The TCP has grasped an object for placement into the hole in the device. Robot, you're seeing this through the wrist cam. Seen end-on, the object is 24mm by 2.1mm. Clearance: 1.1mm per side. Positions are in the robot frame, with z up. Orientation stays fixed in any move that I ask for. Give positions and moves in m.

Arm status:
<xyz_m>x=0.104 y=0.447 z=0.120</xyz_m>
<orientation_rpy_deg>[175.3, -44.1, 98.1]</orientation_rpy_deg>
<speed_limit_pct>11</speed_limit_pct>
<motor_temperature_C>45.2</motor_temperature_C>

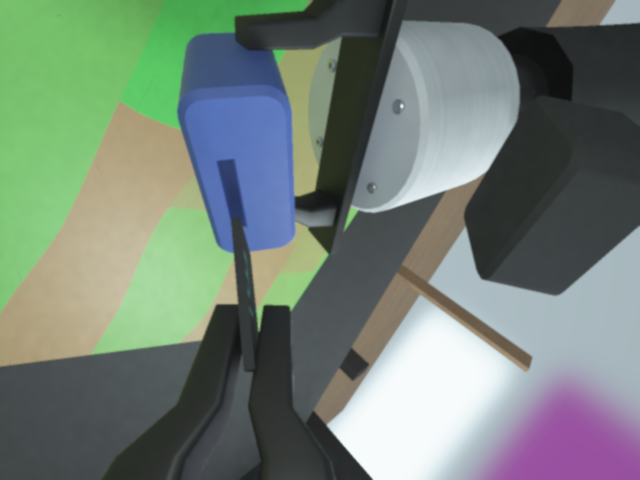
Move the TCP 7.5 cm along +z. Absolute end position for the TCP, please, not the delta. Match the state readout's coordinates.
x=0.104 y=0.447 z=0.195
